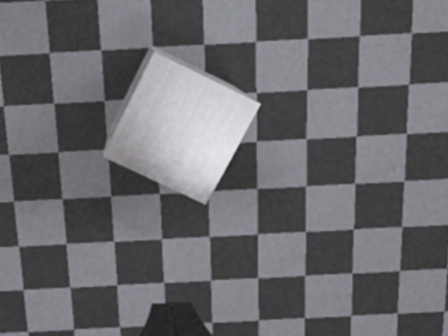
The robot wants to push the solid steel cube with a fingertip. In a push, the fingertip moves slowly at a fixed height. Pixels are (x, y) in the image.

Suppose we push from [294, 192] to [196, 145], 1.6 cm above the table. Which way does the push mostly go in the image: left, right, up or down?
left

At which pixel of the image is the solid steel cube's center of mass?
[175, 117]

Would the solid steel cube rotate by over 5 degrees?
Yes
